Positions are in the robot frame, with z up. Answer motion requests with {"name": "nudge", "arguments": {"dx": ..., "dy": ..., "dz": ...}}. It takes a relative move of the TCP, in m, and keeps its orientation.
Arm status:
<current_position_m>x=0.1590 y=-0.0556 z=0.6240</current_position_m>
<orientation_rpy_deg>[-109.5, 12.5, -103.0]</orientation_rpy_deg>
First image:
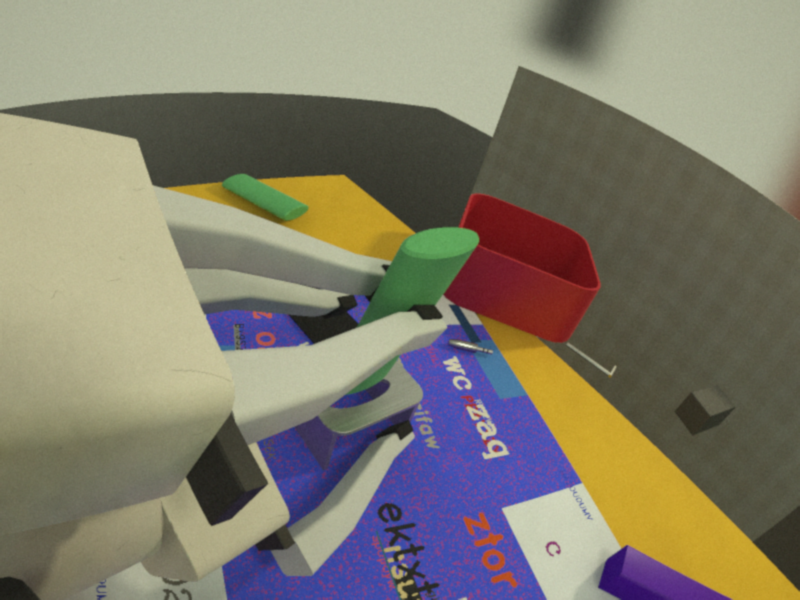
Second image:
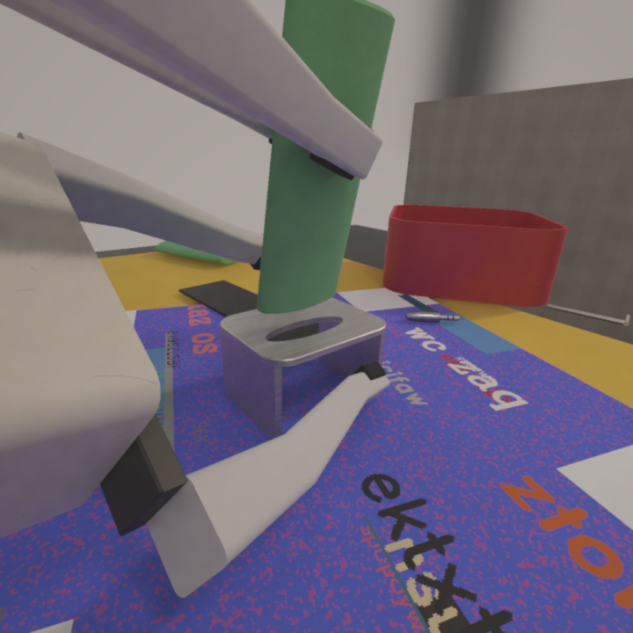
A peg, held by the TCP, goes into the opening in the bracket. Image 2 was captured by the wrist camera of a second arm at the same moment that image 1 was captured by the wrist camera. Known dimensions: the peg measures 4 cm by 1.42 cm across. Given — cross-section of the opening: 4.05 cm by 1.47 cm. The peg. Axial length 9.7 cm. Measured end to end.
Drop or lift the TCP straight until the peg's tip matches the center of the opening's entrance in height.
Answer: {"name": "nudge", "arguments": {"dx": 0.0000, "dy": 0.0000, "dz": -0.0132}}
